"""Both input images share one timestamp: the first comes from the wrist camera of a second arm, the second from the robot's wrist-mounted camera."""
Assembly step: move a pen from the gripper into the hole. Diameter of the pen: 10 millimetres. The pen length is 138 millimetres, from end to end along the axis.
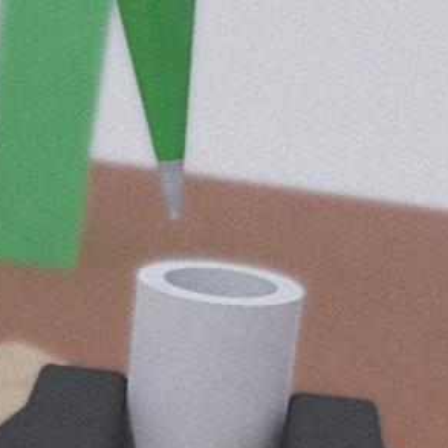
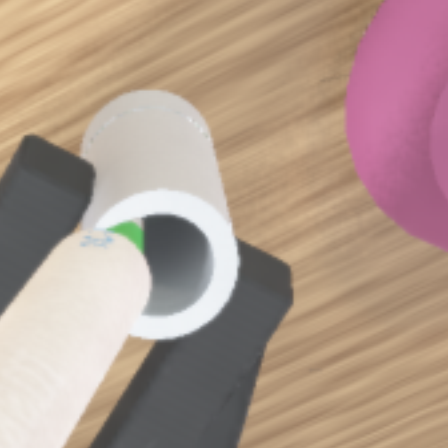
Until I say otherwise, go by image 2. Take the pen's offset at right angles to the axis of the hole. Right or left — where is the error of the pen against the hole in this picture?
Left
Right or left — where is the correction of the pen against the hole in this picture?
Right
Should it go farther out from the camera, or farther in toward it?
Farther out from the camera, 6 mm.
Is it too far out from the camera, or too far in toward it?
Too far in toward the camera, 6 mm.
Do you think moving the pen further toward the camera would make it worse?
Yes
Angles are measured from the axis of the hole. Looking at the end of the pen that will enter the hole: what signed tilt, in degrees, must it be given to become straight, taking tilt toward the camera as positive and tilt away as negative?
4°
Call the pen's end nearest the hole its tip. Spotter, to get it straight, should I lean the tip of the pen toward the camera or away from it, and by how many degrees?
Toward the camera, 4°
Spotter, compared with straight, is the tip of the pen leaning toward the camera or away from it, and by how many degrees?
Away from the camera, 4°
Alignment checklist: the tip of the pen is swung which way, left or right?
right
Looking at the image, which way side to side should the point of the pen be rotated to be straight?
Left
